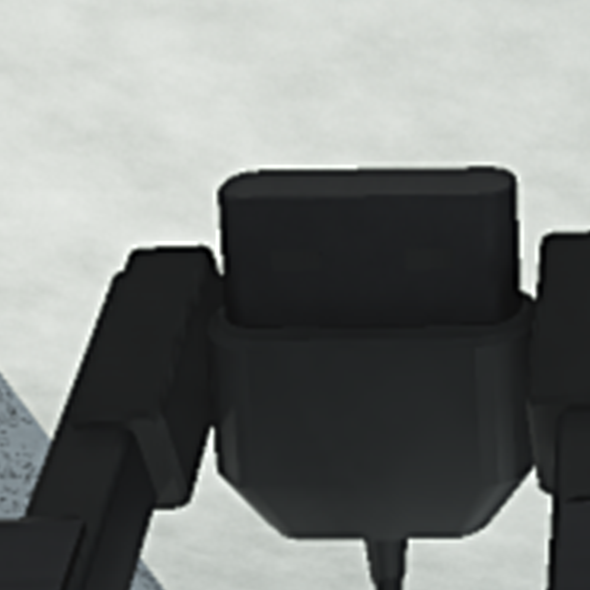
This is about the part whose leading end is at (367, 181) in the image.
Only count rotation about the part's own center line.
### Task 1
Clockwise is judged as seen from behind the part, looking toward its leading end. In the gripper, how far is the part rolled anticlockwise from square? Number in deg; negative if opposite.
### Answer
2

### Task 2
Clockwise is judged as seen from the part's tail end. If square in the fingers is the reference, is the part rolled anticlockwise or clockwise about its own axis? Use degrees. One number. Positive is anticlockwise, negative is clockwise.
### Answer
2
